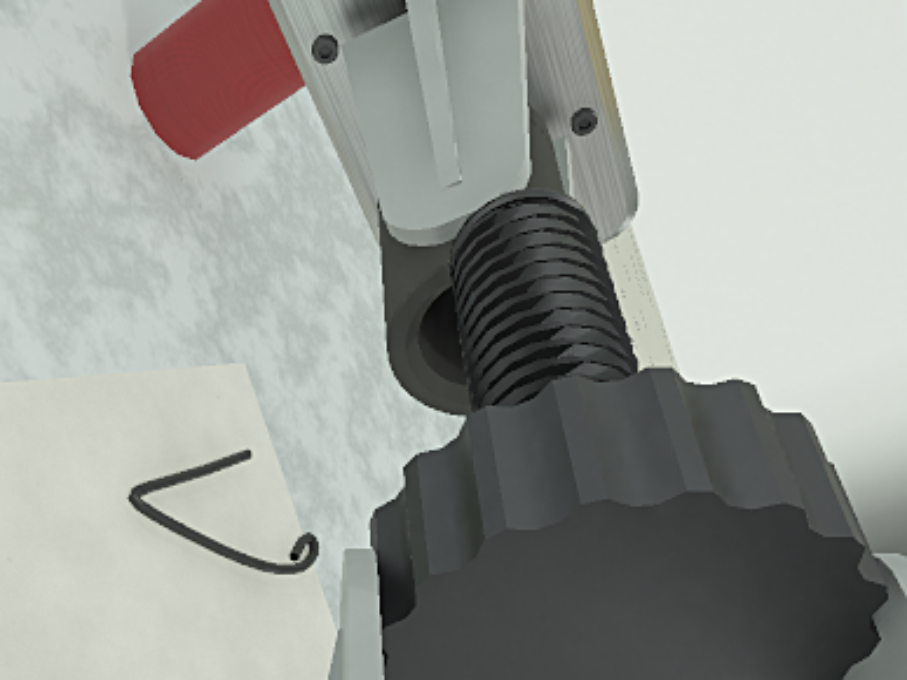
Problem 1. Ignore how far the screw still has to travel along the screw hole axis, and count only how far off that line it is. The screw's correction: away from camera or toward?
Away from the camera.
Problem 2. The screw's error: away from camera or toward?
Toward the camera.
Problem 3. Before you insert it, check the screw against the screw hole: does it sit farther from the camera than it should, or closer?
Closer
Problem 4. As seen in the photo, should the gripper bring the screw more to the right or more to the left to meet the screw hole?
It should bring it more to the left.
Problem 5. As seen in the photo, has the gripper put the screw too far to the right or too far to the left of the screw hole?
It has put it too far to the right.
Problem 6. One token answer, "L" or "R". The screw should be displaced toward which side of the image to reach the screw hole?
L
